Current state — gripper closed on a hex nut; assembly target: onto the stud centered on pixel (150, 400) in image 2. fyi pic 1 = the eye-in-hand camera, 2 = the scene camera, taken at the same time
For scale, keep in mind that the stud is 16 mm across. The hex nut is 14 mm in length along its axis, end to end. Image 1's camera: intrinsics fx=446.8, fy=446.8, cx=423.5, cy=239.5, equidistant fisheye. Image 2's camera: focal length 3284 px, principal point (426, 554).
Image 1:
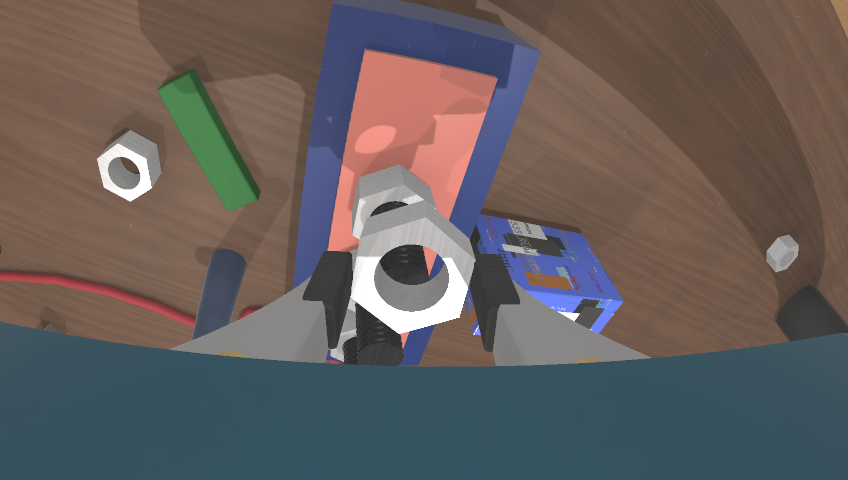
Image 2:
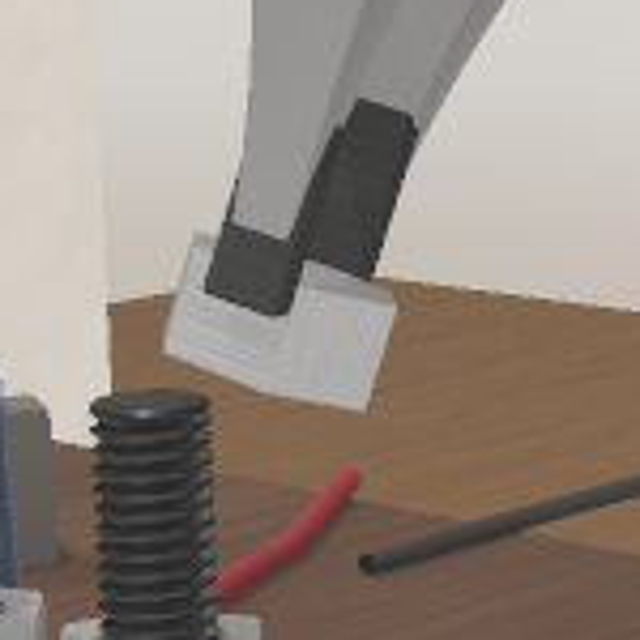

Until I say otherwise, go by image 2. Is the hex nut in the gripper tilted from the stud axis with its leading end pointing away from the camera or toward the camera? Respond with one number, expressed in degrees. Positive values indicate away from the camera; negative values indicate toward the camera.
-1

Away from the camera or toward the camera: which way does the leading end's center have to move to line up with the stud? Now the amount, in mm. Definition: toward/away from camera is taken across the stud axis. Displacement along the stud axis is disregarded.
away, 6.6 mm

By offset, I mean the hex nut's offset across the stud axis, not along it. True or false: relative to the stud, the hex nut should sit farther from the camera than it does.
True

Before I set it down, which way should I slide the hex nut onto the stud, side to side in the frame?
Left

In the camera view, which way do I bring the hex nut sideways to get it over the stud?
To the left
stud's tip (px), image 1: (403, 287)
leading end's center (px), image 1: (412, 255)
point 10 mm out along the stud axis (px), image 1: (406, 314)
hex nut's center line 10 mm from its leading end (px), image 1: (411, 272)
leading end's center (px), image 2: (262, 373)
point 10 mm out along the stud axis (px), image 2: (147, 322)
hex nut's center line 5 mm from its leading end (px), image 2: (274, 334)
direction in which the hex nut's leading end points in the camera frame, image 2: [-0.30, 0.93, 0.19]
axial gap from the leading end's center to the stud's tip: 4.3 mm
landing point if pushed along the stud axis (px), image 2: (263, 406)
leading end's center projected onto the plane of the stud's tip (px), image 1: (410, 244)

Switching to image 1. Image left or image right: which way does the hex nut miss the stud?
Image right

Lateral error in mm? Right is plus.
3.7 mm
